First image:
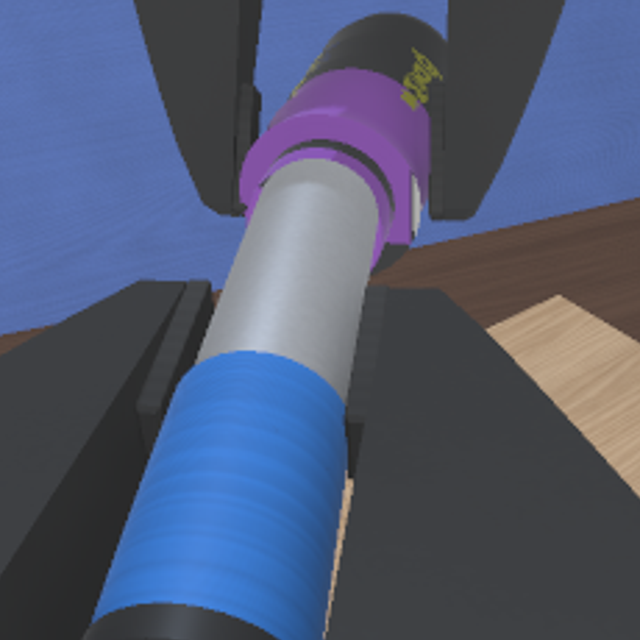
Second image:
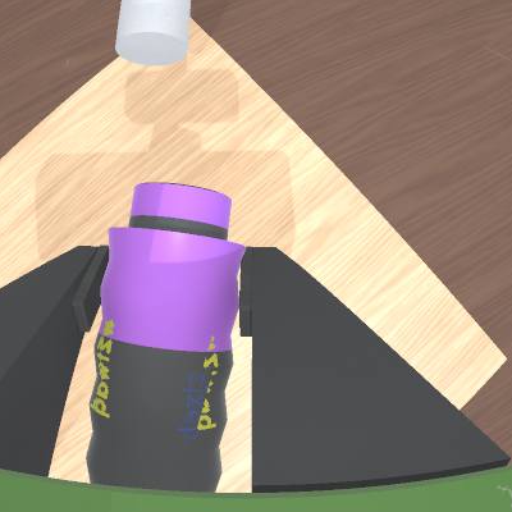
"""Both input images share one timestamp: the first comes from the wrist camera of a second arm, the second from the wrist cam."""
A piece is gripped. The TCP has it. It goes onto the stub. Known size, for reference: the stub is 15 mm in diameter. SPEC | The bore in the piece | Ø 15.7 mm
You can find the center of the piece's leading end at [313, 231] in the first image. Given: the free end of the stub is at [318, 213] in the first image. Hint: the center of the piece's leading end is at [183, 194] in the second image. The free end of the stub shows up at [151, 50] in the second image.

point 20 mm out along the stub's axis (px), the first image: [336, 147]
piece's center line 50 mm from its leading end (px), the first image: [376, 107]
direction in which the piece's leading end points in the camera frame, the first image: [-0.09, 0.43, -0.90]
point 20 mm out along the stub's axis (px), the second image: [144, 142]
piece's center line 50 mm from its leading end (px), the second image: [157, 417]
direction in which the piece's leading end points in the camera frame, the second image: [0.11, -0.98, 0.20]
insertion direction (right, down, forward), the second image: [-0.01, -0.98, 0.18]
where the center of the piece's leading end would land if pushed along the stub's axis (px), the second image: [187, 83]
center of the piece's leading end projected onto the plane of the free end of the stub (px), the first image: [286, 328]
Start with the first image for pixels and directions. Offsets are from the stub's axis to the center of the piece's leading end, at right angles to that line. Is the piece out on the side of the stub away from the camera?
Yes
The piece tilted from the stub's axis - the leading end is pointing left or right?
left
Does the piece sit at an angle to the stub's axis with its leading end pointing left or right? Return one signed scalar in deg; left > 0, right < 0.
+6.0
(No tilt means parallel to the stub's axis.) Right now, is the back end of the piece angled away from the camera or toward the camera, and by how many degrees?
Toward the camera, 2.6 degrees
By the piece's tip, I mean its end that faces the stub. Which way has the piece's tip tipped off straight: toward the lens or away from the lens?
Away from the lens, by 2.6°.
